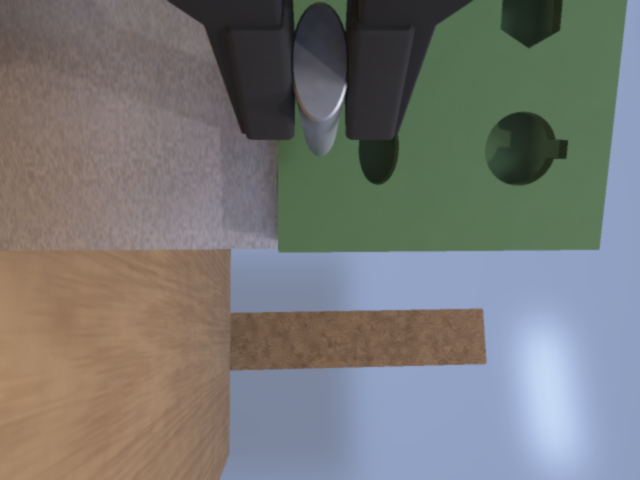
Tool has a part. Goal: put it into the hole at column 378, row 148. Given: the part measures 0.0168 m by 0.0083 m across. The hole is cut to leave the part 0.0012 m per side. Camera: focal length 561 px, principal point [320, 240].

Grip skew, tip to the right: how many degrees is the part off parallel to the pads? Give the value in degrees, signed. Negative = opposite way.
0
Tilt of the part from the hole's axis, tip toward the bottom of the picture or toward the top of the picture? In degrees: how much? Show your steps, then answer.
Tip at [319, 121]
50 mm back along its center line: [319, 70]
If it were straight, that would be at [345, 120]
The difference has a component of 49.4 px toward the top of the picture
At about 6.79 px/mm, that's 49.4 / 6.79 = 7.3 mm
Its back end leans asin(7.3 / 50) = 8° that way, so its tip points toward the bottom of the picture
Final answer: 8° down
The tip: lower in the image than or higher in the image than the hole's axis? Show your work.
Tip at [319, 121], hole at [378, 148]
Gap along the axis ≈ 9.5 mm
Pushed straight in, it lands at [317, 121]
Its miss has a component of 26.7 px toward the top of the picture
Scale that way ≈ 3.93 px/mm
Offset = 26.7 / 3.93 = 6.8 mm
Final answer: higher
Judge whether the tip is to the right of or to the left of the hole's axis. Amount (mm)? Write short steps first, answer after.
Tip at [319, 121], hole at [378, 148]
Gap along the axis ≈ 9.5 mm
Pushed straight in, it lands at [317, 121]
Its miss has a component of 62.0 px to the left
Scale that way ≈ 3.84 px/mm
Offset = 62.0 / 3.84 = 16.1 mm
Final answer: 16.1 mm left
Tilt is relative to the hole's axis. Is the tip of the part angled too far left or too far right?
Too far right
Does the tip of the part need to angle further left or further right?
Further left
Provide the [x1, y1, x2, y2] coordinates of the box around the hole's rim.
[358, 111, 398, 184]
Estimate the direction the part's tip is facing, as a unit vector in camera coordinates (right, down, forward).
[0.00, -0.06, 1.00]
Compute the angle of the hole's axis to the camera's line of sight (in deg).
11
